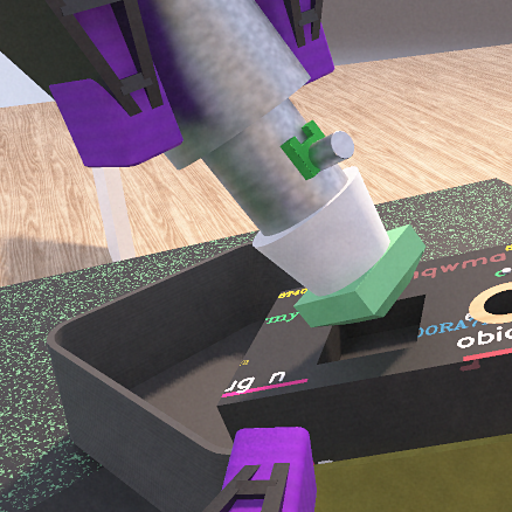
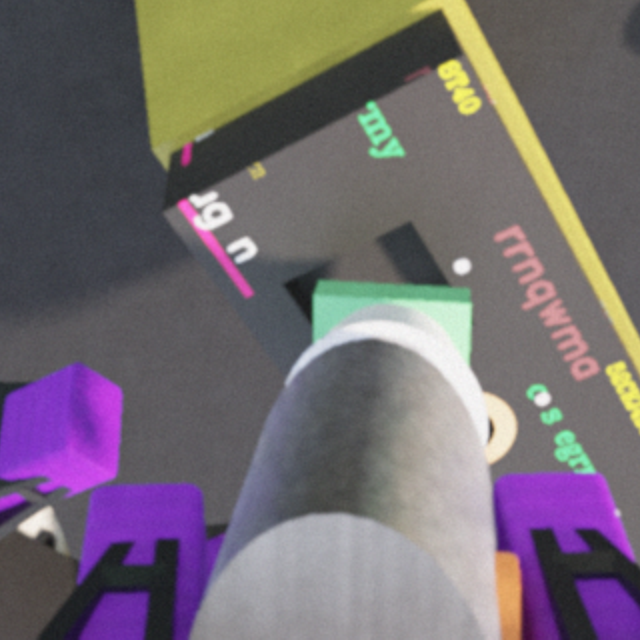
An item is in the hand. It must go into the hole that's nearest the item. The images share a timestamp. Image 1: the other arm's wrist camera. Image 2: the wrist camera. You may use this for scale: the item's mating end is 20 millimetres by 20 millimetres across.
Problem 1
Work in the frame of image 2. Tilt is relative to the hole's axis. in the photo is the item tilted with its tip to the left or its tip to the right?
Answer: right

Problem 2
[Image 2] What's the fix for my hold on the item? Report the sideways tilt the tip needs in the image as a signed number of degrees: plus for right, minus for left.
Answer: -7.3°

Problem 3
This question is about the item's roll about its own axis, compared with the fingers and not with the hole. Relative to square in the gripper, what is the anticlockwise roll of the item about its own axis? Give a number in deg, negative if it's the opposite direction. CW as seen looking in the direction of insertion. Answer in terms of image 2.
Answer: -1.4

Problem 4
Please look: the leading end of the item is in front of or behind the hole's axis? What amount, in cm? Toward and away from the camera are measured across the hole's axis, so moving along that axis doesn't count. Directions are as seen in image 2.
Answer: 0.29 cm behind

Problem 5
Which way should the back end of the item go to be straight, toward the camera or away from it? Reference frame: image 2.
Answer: Away from the camera, by 16.9°.

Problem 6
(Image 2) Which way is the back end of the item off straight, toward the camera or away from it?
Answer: Toward the camera, by 16.9°.

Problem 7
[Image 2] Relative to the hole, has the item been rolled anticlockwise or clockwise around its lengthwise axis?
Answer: clockwise

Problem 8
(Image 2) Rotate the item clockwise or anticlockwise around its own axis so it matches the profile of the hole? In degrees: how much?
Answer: 29.1° anticlockwise

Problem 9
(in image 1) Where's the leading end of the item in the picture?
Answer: (380, 302)

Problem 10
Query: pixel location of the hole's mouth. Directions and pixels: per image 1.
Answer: (373, 327)

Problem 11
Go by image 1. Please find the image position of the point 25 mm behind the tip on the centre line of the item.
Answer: (305, 206)

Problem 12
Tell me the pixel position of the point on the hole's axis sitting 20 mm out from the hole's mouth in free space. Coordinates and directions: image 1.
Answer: (343, 241)

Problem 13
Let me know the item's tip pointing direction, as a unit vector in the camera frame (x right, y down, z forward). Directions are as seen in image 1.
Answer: [0.56, 0.77, 0.29]

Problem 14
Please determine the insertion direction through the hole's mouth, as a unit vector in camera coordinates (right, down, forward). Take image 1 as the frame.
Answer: [0.27, 0.90, 0.34]

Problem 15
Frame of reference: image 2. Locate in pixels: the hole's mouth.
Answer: (379, 304)

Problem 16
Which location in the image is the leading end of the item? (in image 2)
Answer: (393, 342)

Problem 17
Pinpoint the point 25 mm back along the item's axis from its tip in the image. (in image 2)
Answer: (382, 424)

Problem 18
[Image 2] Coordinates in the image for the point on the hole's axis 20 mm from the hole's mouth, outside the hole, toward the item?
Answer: (396, 397)

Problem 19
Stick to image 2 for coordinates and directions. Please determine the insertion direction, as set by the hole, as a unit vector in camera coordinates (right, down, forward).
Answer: [-0.01, -0.48, 0.88]

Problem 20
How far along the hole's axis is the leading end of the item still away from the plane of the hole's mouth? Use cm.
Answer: 0.53 cm

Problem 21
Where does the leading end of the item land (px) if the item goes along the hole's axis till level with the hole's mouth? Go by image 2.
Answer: (389, 319)

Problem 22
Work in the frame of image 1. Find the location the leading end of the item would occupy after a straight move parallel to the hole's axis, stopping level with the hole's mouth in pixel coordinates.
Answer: (388, 325)
